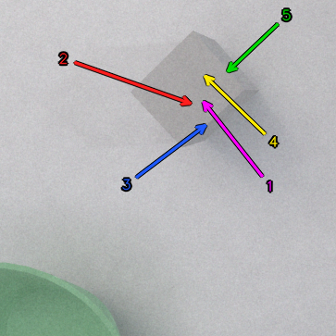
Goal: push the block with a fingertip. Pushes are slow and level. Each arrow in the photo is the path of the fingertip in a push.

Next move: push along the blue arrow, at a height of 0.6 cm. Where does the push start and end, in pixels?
From (136, 176) to (204, 125)

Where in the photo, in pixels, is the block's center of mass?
(199, 91)

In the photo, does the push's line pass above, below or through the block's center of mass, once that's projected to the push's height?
Below it

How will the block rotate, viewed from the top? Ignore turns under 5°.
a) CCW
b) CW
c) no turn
a
